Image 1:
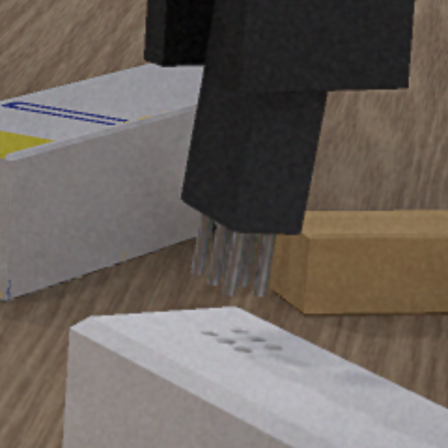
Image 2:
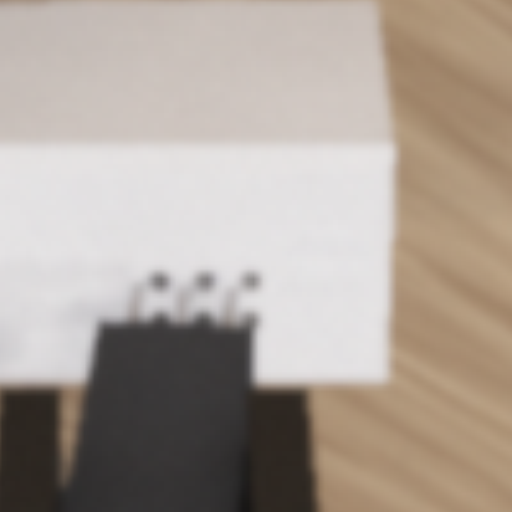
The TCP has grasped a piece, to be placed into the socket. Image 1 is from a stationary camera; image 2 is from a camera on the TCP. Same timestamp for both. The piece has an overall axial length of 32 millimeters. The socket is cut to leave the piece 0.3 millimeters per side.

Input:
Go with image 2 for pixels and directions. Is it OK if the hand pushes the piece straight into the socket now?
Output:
Not yet. Swing the piece's back end 4 degrees right and 5 degrees towards the camera, pivoting on its tip. Move the piece 1.4 mm right and 3.0 mm away from the camera. Then guide it straight in.
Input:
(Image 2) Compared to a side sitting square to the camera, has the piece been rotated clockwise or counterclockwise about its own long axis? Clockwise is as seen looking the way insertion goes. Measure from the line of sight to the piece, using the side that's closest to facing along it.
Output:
counterclockwise
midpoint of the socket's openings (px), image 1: [242, 339]
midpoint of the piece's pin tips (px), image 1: [227, 284]
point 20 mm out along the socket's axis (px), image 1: [256, 151]
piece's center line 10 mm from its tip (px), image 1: [244, 190]
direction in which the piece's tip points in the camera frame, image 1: [-0.16, 0.95, 0.28]
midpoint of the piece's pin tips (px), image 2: [185, 310]
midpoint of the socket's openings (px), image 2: [204, 302]
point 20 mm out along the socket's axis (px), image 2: [201, 441]
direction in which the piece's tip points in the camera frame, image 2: [0.09, -0.63, 0.77]
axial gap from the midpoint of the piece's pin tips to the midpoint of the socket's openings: 6.5 mm
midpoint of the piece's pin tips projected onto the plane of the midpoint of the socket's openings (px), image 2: [186, 268]
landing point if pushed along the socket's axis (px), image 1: [223, 345]
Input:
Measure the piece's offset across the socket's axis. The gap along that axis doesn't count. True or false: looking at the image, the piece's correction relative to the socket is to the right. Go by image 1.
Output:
True
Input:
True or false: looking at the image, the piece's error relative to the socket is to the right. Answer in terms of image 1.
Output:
False
